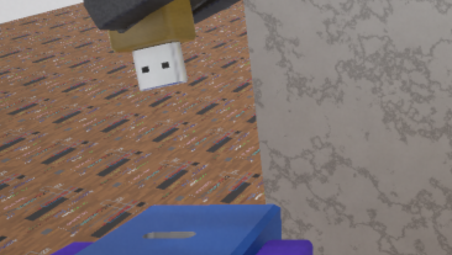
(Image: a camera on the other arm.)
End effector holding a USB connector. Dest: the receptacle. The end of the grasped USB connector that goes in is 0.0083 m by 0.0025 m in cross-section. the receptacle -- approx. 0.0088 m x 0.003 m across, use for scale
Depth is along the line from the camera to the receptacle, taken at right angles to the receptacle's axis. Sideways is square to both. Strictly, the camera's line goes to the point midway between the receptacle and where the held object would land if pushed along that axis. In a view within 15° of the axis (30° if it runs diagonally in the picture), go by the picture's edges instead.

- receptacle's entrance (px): [169, 235]
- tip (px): [164, 86]
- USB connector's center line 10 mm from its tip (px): [152, 28]
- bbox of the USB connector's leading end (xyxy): [140, 81, 187, 91]
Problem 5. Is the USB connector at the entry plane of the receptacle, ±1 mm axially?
no
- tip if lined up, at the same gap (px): [164, 86]
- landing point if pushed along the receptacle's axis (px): [168, 235]
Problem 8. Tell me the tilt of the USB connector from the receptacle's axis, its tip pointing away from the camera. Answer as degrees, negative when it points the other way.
-7.3
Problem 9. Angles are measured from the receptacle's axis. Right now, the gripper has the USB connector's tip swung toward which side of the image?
Right
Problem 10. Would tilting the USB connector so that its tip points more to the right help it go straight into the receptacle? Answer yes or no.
no
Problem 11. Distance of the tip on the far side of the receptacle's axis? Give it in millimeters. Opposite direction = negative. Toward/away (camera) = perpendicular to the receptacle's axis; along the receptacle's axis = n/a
-0.2
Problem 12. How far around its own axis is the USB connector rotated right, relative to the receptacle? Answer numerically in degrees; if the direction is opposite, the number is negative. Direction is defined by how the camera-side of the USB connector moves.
-8.0
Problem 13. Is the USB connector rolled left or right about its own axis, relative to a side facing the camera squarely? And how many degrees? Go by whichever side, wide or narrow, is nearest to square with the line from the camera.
left, 34.2°
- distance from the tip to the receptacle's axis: 0.2 mm
